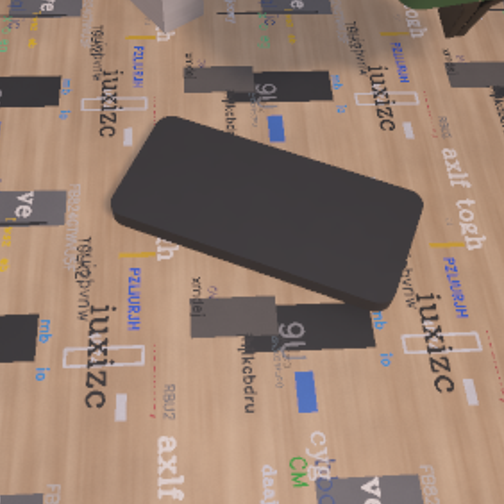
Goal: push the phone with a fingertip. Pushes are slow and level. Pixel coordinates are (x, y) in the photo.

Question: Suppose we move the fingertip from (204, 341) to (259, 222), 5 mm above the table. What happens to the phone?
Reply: It slides along with almost no turn.

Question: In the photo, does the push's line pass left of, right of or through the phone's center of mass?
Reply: Through it

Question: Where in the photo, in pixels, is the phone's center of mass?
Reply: (267, 207)
